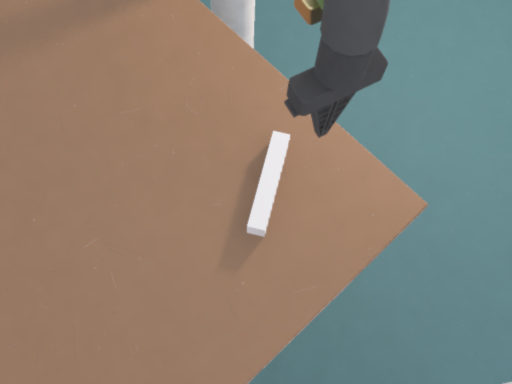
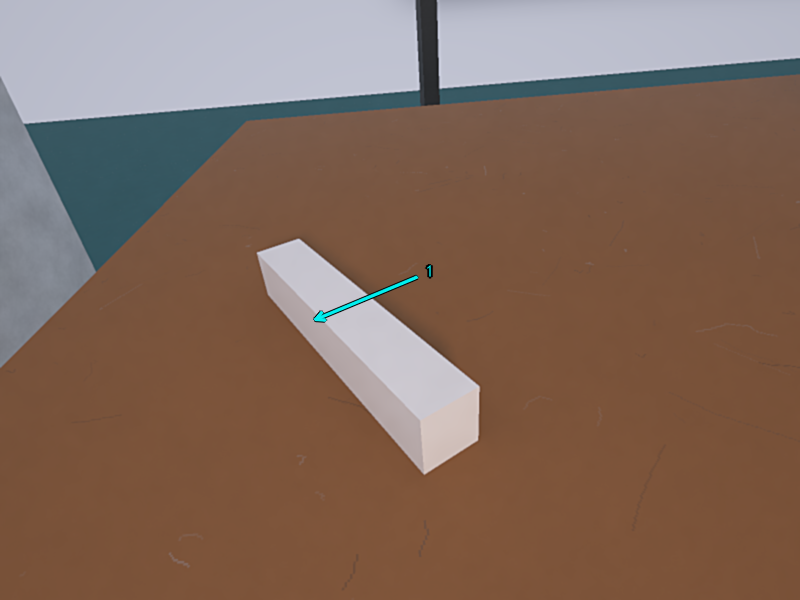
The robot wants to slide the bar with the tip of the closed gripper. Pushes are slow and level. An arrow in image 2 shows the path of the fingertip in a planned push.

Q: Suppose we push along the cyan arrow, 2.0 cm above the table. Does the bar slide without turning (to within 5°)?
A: No.
